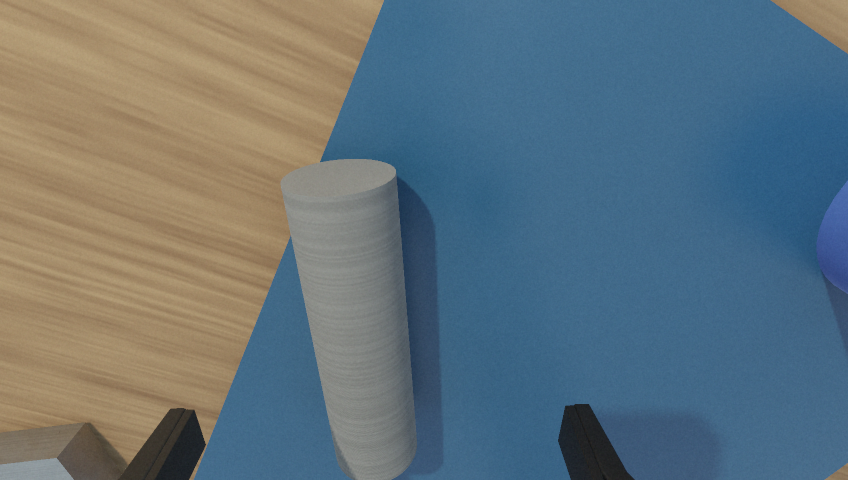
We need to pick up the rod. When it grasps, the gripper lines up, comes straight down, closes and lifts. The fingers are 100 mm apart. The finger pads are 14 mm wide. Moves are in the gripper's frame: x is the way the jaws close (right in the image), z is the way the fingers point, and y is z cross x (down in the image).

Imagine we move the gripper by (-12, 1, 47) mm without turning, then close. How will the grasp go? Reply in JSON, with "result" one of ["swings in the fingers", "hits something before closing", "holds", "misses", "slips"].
{"result": "holds"}

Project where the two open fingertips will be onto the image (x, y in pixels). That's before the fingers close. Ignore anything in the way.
(223, 323) and (491, 321)

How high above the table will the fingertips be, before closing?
20 mm

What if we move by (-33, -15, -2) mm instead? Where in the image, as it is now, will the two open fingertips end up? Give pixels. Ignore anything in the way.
(54, 395) and (444, 391)

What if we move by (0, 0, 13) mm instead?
(220, 390) and (548, 387)
